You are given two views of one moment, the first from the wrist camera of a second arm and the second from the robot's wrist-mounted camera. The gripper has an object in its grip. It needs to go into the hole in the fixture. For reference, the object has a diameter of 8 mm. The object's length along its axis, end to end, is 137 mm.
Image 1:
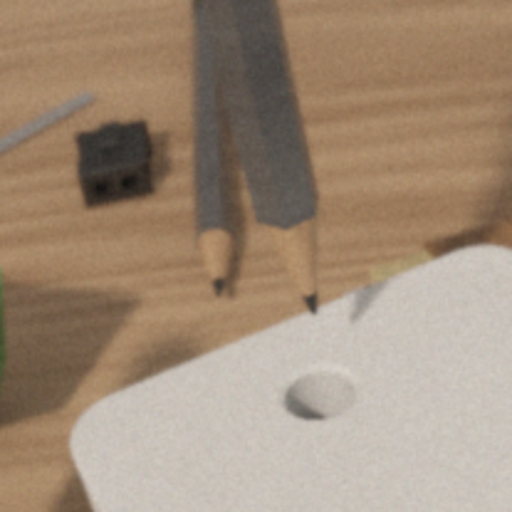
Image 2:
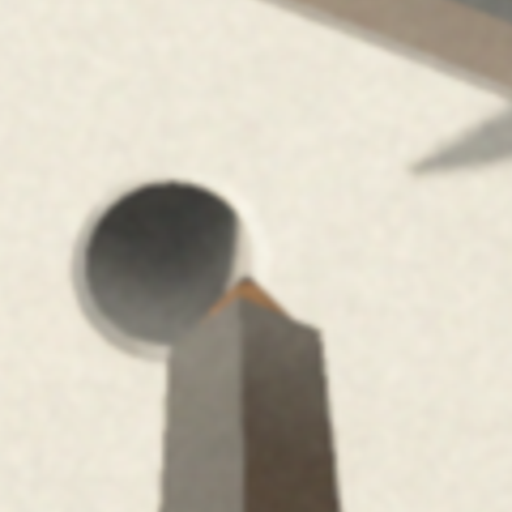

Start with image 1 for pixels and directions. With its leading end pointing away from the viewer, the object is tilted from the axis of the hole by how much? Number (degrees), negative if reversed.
4

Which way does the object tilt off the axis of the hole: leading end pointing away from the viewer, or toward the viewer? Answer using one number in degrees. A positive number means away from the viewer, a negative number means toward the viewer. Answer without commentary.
4

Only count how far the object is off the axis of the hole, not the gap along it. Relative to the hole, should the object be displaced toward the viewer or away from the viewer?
Toward the viewer

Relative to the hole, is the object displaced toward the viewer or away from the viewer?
Away from the viewer

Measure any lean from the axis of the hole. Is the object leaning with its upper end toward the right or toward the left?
Its upper end is leaning toward the left.

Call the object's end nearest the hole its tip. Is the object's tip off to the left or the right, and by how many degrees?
The right, 4°
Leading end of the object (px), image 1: (314, 313)
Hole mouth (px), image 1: (319, 391)
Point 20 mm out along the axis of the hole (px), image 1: (298, 262)
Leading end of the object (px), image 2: (247, 283)
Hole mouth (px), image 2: (171, 267)
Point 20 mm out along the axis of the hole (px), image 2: (206, 381)
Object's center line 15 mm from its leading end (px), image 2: (250, 372)
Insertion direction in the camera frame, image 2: [-0.09, -0.18, 0.98]
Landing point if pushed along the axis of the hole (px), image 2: (227, 233)
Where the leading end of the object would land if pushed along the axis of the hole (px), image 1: (323, 372)
